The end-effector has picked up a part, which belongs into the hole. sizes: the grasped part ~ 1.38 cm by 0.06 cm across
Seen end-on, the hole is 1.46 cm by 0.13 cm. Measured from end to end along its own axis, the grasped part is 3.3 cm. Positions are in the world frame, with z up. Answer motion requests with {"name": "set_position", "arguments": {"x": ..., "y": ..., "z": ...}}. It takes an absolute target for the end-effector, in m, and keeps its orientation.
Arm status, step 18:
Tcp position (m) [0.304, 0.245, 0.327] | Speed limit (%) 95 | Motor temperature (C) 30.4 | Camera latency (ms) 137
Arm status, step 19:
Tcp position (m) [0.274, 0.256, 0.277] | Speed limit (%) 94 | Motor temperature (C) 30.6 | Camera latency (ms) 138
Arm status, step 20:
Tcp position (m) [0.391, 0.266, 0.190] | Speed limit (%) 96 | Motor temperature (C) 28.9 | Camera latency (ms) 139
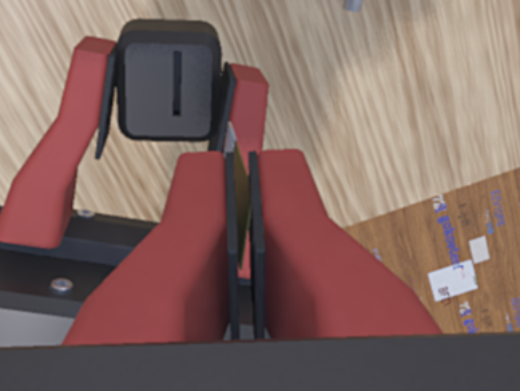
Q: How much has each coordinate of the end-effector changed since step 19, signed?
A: [0.117, 0.010, -0.087]
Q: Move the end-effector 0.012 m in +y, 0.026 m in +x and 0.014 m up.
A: {"name": "set_position", "arguments": {"x": 0.417, "y": 0.278, "z": 0.204}}
